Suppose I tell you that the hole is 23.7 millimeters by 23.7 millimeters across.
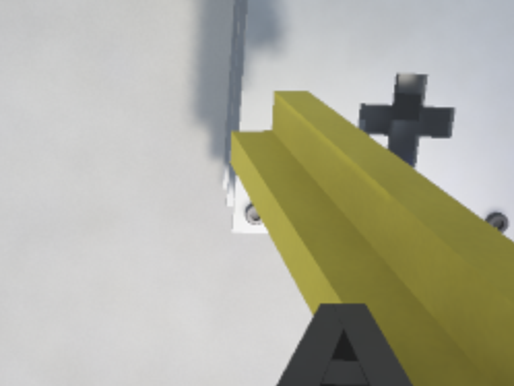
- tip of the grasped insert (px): [287, 146]
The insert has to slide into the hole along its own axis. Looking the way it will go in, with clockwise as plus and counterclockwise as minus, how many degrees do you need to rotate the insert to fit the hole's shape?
+2.1°
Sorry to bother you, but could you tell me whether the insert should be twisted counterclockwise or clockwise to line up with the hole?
Clockwise
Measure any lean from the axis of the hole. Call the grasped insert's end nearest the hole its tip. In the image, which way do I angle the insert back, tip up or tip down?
Tip down
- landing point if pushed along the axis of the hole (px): [265, 114]
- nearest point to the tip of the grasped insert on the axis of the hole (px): [461, 154]
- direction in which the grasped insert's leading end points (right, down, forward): [-0.12, -0.27, 0.96]
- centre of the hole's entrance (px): [406, 121]
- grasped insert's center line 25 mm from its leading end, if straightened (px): [314, 185]
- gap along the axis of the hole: 31 mm
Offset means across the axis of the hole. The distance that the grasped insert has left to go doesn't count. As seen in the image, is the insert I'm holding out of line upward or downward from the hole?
upward
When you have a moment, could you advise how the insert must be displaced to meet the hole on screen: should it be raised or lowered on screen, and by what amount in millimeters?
Lowered, 2 mm
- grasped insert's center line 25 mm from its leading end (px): [328, 193]
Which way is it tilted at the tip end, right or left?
left
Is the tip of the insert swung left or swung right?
It's swung left.
